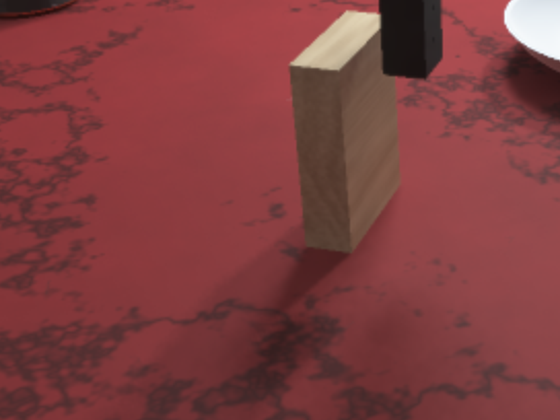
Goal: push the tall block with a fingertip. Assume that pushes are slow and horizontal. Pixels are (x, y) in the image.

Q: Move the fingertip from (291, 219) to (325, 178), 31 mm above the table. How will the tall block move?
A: It slides along with almost no turn.
